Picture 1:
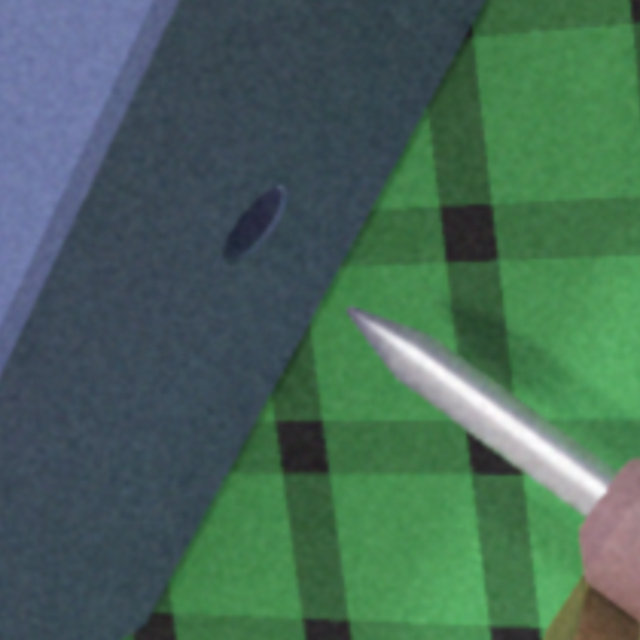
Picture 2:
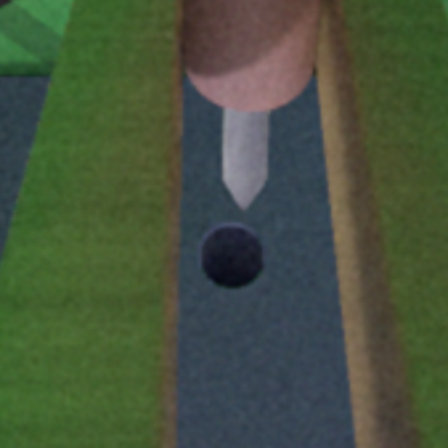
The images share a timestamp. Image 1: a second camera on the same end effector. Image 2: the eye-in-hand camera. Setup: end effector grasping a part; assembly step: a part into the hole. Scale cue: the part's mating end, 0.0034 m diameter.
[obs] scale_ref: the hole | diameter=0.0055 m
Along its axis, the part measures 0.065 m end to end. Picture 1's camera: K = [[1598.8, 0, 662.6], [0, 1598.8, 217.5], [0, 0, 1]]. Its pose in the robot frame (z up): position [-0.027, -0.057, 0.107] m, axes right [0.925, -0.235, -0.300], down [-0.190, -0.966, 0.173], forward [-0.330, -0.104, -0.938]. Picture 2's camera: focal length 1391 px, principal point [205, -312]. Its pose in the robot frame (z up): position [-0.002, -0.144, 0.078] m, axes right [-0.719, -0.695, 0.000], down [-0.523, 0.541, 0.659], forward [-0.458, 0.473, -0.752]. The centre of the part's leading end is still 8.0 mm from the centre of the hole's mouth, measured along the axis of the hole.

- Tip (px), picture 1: [348, 308]
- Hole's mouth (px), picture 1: [255, 225]
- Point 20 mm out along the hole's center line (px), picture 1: [505, 406]
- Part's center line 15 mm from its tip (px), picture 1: [537, 447]
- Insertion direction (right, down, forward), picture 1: [-0.81, -0.56, 0.16]
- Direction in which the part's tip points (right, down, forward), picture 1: [-0.81, -0.56, 0.16]
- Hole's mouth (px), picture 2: [231, 255]
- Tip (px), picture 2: [243, 207]
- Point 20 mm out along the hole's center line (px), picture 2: [234, 129]
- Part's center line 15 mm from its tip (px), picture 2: [247, 108]
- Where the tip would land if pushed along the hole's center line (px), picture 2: [242, 254]
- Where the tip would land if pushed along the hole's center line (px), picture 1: [250, 237]

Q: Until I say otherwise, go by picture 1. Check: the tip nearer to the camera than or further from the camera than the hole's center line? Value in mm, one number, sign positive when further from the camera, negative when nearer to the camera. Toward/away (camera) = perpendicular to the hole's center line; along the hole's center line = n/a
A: +0.5

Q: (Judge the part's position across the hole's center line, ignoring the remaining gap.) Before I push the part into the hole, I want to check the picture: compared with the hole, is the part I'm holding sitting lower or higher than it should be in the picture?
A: lower
